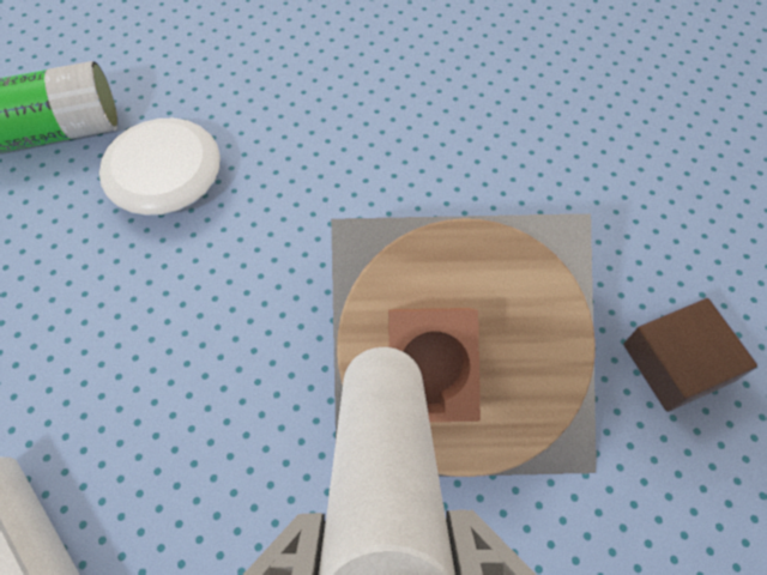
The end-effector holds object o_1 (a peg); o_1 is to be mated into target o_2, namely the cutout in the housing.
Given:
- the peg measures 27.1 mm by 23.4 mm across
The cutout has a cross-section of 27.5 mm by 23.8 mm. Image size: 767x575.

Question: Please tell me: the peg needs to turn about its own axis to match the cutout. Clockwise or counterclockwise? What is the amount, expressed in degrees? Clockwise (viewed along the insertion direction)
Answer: 0.0°
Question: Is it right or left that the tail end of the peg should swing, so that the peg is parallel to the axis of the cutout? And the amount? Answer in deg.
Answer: 0.0°
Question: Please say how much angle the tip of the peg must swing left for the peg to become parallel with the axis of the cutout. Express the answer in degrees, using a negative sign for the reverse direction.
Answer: 0.0
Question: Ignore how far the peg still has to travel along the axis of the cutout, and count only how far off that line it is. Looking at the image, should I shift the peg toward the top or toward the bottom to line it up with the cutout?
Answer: Shift it toward the top of the image.
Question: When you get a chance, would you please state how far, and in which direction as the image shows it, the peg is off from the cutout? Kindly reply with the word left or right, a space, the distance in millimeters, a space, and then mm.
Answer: left 17.5 mm
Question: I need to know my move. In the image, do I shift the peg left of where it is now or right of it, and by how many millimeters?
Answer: Right of it, 17.5 mm
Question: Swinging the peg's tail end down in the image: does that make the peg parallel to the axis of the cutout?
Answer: No
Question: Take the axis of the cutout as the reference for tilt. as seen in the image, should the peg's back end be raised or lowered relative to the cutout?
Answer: it should be raised.
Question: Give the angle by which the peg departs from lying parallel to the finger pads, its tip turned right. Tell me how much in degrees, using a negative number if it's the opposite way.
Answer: 0.0
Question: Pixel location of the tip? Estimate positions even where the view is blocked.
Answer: (383, 383)
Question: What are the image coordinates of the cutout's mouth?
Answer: (434, 366)
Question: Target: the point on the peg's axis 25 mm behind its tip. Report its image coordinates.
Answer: (383, 422)
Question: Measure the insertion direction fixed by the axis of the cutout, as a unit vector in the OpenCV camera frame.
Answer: [-0.01, 0.00, 1.00]
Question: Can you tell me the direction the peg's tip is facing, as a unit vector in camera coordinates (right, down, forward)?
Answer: [-0.01, -0.26, 0.96]
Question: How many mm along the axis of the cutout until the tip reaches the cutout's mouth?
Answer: Can't tell exactly when looking along the axis: probably 13 to 36 mm. A side view would settle it.
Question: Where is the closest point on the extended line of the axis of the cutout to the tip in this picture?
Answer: (441, 375)
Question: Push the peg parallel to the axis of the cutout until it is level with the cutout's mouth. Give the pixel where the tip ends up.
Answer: (382, 373)
